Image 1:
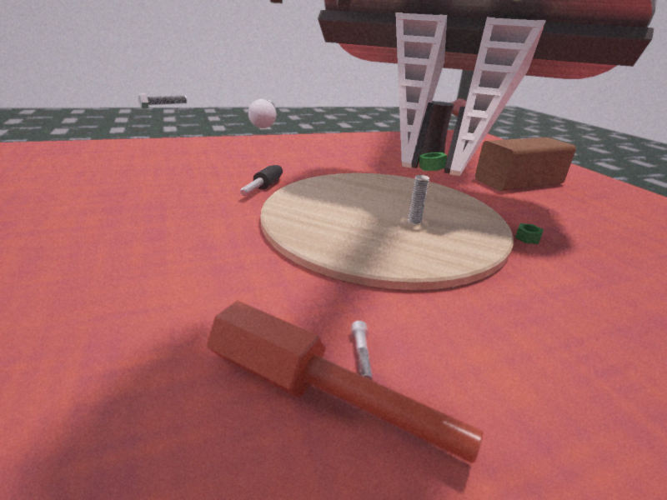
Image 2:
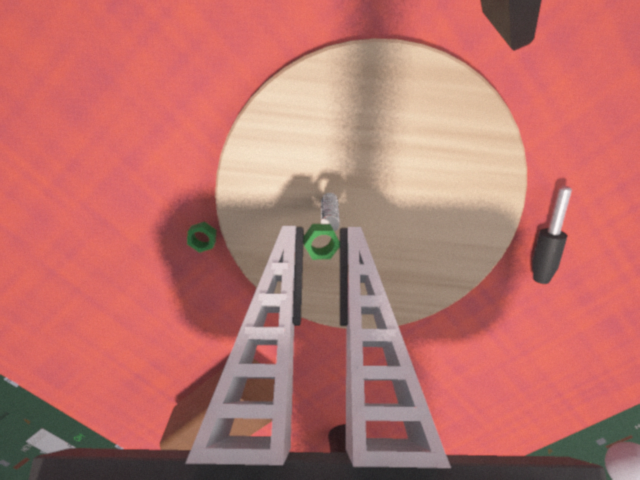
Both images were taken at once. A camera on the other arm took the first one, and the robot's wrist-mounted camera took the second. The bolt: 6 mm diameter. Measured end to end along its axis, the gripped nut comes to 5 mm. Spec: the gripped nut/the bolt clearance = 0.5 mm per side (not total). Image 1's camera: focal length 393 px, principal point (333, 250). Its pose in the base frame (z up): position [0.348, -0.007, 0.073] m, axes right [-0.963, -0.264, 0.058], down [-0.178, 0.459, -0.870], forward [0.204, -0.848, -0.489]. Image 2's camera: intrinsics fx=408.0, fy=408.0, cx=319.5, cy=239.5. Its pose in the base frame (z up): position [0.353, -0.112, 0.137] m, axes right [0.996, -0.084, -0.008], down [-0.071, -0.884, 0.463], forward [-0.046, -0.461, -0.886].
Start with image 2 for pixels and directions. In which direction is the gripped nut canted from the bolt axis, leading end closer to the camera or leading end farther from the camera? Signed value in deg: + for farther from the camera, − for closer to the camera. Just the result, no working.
-0.8

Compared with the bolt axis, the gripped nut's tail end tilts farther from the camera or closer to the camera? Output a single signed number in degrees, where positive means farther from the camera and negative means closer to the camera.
+0.8

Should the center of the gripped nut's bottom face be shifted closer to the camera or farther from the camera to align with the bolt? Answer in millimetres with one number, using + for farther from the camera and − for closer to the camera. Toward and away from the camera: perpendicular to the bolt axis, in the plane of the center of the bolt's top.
-2.6

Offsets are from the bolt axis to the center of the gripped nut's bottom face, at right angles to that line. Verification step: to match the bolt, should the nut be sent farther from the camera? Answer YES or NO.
NO

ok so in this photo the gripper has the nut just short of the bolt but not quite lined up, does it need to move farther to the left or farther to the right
farther to the right

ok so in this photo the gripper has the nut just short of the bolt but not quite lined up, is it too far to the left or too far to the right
too far to the left
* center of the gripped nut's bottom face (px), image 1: (432, 167)
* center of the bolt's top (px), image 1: (422, 177)
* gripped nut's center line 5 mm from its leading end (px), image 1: (432, 155)
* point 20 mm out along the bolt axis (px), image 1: (431, 126)
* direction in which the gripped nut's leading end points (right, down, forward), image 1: [0.12, 0.90, 0.42]
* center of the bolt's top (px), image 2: (330, 224)
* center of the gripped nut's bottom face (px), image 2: (319, 237)
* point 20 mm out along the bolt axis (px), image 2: (331, 256)
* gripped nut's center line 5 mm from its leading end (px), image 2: (322, 245)
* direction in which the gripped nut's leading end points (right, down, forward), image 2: [-0.18, -0.47, 0.87]
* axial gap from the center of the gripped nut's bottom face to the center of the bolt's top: 3.7 mm
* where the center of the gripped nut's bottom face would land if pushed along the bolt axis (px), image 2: (319, 232)
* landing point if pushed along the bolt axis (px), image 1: (431, 176)
